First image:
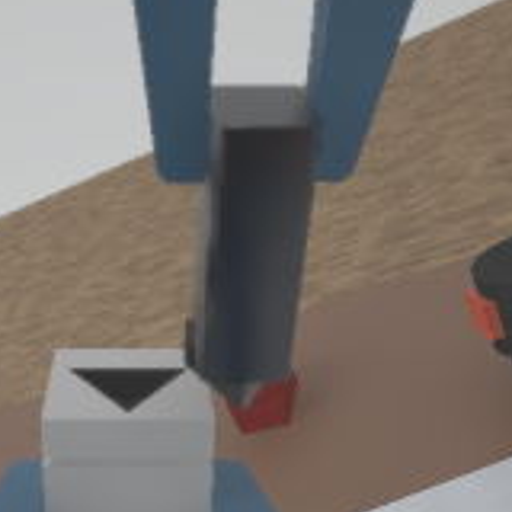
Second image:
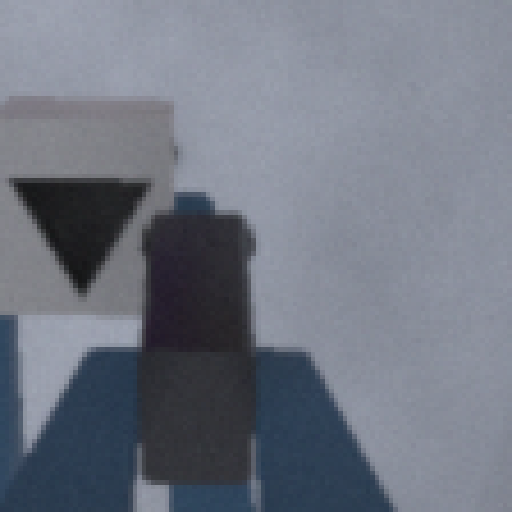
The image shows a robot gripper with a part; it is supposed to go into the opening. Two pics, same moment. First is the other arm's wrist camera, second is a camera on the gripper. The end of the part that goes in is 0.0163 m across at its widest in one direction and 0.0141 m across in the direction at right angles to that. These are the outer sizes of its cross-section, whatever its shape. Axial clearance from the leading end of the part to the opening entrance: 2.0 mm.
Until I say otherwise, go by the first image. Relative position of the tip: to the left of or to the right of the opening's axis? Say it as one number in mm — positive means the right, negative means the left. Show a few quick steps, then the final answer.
Tip at [235, 380], opening at [128, 381]
Gap along the axis ≈ 2.0 mm
Pushed straight in, it lands at [234, 391]
Its miss has a component of 106.9 px to the right
Scale that way ≈ 6.02 px/mm
Offset = 106.9 / 6.02 = 17.8 mm
Answer: 17.8
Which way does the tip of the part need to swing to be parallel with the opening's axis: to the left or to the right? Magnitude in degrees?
1° right
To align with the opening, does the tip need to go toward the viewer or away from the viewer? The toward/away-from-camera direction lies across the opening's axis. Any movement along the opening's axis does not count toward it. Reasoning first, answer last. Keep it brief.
The first image: tip at [235, 380], opening at [128, 381]
The second image: tip at [198, 253], opening at [81, 220]
Let g be the gap along the axis, d the offset away from the first image's camera, and s the offset to the right in the first image
s ≈ 17.7 mm
In the first image it looks 0.2 mm out along the axis: 0.92 g + 0.39 d - 0.03 s = 0.2
In the second image it looks -1.8 mm out along the axis: 0.25 g - 0.92 d - 0.29 s = -1.8
Solving: g = 2.1 mm, d = -3.1 mm
Answer: Away
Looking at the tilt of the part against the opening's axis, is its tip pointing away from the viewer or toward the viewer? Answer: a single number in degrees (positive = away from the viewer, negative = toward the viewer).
11
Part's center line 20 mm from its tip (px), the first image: [245, 269]
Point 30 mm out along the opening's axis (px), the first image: [128, 201]
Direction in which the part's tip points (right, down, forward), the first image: [0.00, 0.80, 0.59]
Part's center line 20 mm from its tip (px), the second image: [197, 319]
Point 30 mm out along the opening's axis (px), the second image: [59, 276]
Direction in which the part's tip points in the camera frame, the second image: [-0.01, -0.50, 0.87]
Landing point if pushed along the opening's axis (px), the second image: [198, 250]
